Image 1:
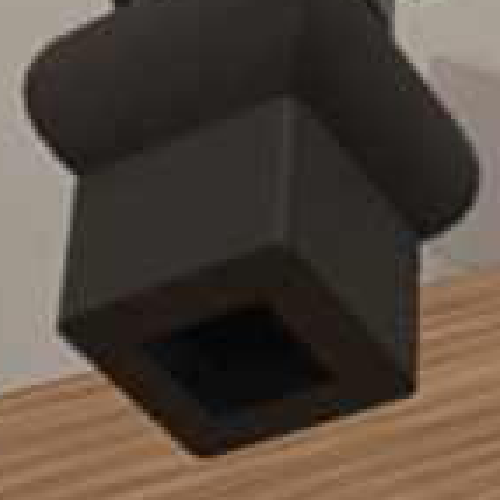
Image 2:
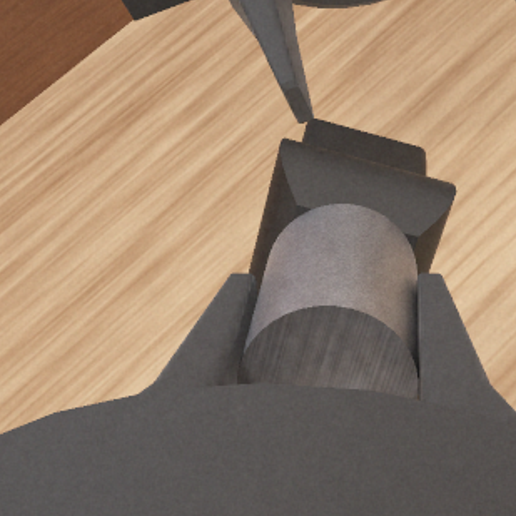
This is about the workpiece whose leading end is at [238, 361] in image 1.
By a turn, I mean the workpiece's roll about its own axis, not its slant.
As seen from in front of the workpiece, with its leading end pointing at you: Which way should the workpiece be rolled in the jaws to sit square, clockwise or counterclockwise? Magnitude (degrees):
clockwise, 16°
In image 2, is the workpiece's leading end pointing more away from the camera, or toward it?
away
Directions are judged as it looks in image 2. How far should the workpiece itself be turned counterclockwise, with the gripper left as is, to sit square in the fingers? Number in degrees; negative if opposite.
16
